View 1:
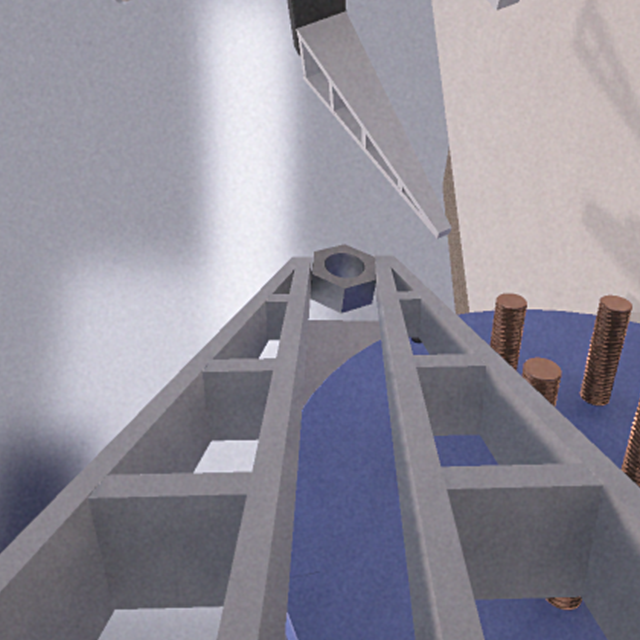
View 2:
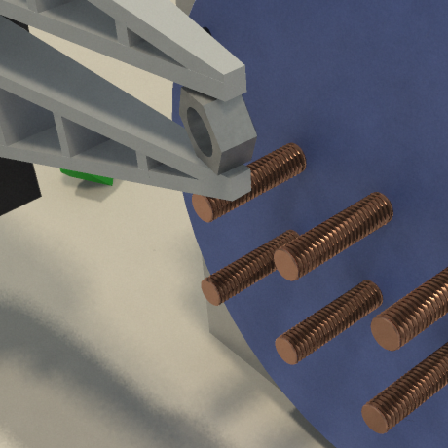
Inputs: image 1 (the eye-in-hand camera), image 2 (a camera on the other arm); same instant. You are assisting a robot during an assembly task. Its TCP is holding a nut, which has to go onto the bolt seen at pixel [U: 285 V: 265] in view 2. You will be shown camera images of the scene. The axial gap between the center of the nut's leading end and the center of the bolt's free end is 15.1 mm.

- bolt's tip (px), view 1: (542, 367)
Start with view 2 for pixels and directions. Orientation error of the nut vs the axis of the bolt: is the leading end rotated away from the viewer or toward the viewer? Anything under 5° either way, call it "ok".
toward
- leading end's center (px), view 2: (235, 116)
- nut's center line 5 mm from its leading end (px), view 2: (209, 128)
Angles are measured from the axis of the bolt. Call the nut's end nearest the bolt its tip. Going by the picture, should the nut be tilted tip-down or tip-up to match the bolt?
tip-up
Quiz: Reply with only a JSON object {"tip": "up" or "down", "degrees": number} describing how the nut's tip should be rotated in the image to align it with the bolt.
{"tip": "up", "degrees": 2.8}
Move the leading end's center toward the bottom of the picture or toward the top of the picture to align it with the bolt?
down
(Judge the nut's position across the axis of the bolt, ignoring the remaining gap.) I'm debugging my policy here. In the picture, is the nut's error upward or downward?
Upward
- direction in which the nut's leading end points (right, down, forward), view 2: [0.85, -0.47, 0.25]
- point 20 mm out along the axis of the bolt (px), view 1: (557, 284)
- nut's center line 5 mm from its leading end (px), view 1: (343, 272)
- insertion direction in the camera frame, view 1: [-0.01, 0.91, 0.42]
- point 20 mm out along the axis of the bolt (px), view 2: (213, 309)
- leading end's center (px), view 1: (341, 290)
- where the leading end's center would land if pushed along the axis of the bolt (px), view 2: (302, 84)
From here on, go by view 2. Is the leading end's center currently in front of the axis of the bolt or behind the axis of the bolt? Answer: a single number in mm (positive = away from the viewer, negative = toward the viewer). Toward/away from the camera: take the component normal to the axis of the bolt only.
-32.8
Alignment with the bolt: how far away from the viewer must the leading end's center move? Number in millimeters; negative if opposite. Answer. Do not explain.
32.8
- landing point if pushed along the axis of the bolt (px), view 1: (340, 350)
